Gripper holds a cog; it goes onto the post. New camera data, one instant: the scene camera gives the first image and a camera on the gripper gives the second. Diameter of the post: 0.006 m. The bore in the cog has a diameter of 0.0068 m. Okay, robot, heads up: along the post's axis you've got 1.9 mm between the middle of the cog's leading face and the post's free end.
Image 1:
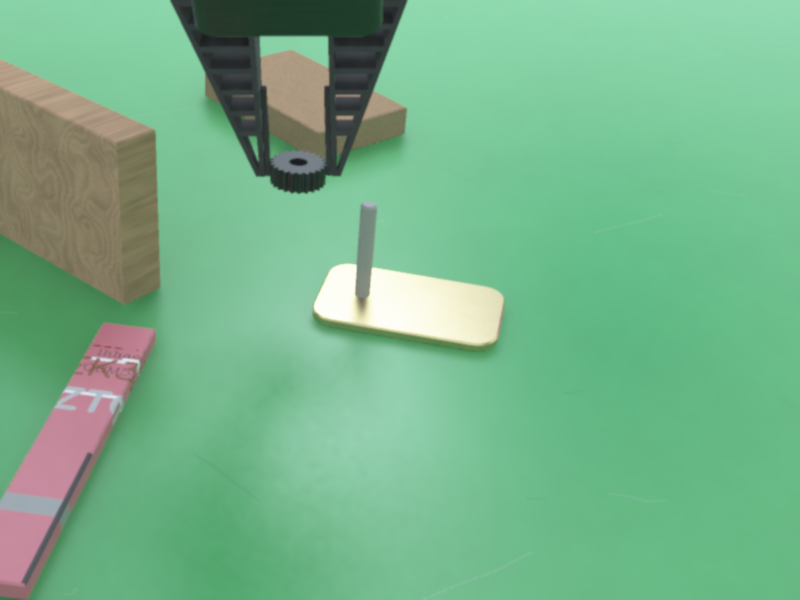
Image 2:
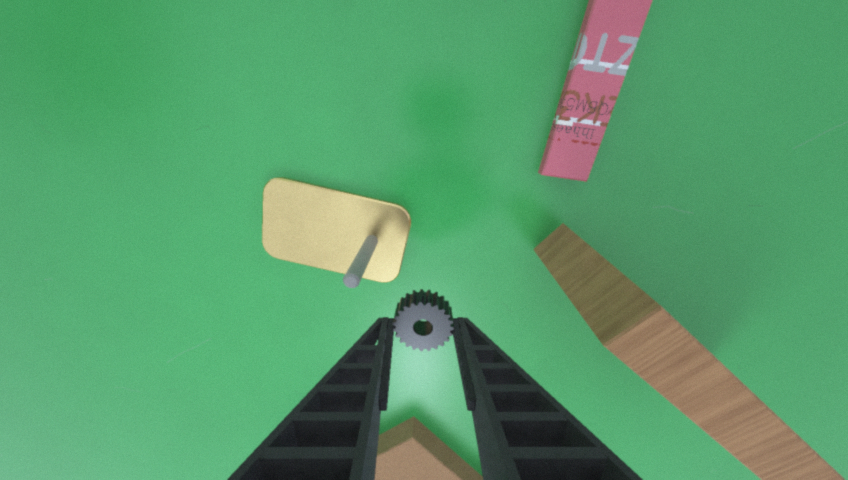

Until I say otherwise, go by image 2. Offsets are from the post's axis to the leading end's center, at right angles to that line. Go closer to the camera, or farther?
Closer.
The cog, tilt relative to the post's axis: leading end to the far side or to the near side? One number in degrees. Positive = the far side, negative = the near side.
-1
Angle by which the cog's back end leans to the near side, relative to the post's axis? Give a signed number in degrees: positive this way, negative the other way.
-1
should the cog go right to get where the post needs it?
no
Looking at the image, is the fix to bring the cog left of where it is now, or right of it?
The fix is to bring it left.
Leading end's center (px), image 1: x=297, y=181
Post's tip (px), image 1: x=369, y=204
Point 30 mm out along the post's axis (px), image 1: x=375, y=126
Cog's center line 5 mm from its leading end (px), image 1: x=298, y=169
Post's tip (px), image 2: x=350, y=282
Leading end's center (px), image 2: x=423, y=313
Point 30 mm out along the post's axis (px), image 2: x=320, y=340
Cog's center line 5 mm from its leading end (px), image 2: x=423, y=322
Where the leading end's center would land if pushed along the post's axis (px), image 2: x=423, y=309
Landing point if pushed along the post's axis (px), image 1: x=297, y=186
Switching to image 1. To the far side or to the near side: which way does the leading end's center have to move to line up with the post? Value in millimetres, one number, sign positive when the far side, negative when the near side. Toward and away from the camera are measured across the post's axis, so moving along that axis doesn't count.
-10.1
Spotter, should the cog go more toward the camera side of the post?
Yes
